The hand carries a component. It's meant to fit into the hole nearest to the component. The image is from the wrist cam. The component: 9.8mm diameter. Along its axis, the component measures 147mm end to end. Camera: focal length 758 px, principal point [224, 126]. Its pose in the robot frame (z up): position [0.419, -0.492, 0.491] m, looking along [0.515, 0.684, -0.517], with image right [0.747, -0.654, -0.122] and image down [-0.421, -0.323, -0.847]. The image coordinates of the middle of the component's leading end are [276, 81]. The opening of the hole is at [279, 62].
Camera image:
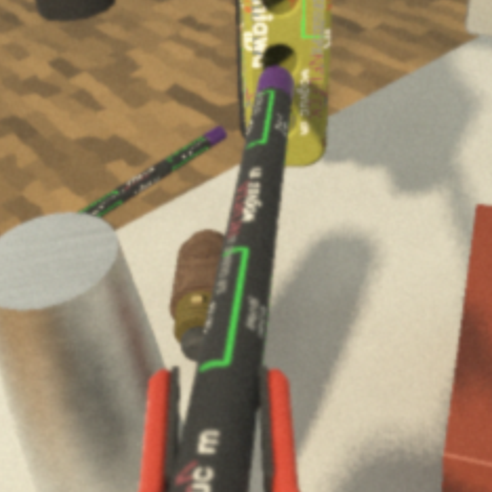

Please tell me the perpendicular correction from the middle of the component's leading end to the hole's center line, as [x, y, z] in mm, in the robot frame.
[1.5, -1.4, -1.6]
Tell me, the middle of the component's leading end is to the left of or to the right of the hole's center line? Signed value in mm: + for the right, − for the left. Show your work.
Leading end at [276, 81], hole at [279, 62]
Gap along the axis ≈ 17.3 mm
Pushed straight in, it lands at [272, 58]
Its miss has a component of 6.5 px to the left
Scale that way ≈ 3.4 px/mm
Offset = 6.5 / 3.4 = 1.9 mm
Answer: -1.9
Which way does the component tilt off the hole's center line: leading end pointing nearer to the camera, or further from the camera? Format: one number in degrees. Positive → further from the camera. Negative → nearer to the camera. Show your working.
If it were straight, the component would be seen about 24° from end-on
It's seen about 23° from end-on
Its back end leans 24 - 23 = 1° nearer to the camera, so its leading end points further from the camera
Answer: 1
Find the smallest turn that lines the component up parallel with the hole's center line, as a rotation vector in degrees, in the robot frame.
[1, 0, 7]
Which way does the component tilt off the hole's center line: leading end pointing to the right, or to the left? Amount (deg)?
7° right
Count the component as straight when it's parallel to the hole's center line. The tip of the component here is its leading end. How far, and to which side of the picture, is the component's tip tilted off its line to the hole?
7° to the right
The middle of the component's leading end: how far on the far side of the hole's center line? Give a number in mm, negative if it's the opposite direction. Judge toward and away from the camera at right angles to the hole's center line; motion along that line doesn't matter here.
-1.7
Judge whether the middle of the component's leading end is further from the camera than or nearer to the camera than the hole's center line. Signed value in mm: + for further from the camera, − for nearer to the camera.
-1.7
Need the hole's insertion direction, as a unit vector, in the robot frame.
[0.64, 0.76, -0.08]
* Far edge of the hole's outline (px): [282, 78]
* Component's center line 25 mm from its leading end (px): [269, 121]
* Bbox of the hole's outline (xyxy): [261, 45, 297, 79]
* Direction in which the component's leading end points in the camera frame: [0.12, -0.45, 0.89]
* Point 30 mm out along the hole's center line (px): [288, 105]
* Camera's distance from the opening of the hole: 22.5 cm
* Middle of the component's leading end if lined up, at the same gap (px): [284, 85]
